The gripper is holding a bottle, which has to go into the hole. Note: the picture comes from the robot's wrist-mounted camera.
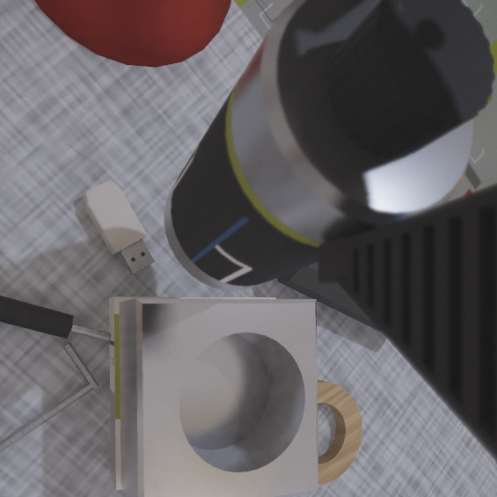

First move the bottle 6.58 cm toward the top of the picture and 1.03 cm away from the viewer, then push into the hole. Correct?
No. That move goes the wrong way. Tilt the bottle's rear end 6.1° toward the bottom of the picture and 2.3° away from the viewer, pivoting on its leading end. Shift the bottle 6.58 cm toward the bottom of the picture and 1.03 cm away from the viewer. Then push it straight in.
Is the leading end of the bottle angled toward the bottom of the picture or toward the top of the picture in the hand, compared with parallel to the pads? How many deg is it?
6.1° down
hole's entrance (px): x=245, y=402
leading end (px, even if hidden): x=227, y=226
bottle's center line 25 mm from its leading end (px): x=258, y=200
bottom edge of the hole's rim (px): x=245, y=471
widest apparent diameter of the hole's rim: 141 px
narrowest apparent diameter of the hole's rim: 124 px
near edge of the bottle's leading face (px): x=168, y=222
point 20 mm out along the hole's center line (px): x=273, y=413
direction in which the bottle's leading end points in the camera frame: [-0.28, 0.11, 0.95]
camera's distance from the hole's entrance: 16.3 cm
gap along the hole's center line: 0.53 cm
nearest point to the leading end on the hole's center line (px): x=252, y=404
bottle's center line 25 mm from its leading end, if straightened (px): x=261, y=209
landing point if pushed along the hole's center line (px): x=221, y=229
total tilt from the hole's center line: 6.5°
